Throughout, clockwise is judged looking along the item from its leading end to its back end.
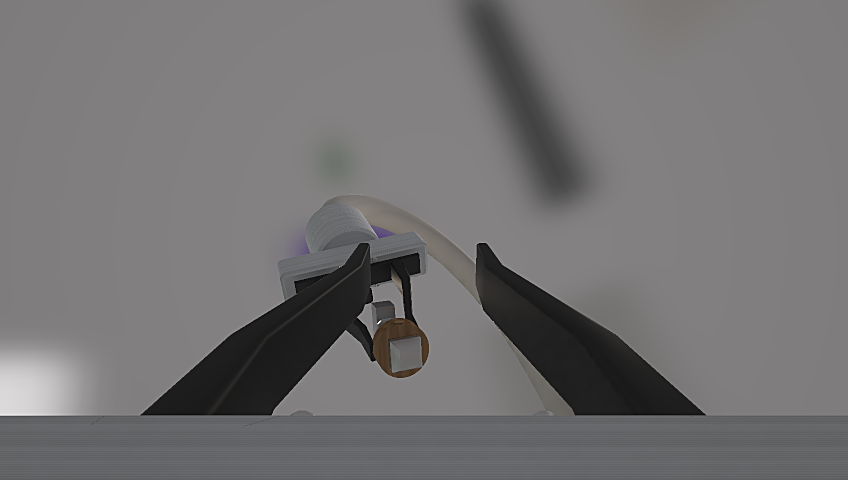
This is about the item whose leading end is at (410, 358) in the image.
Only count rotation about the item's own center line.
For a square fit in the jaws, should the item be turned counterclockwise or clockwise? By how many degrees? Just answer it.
6° counterclockwise
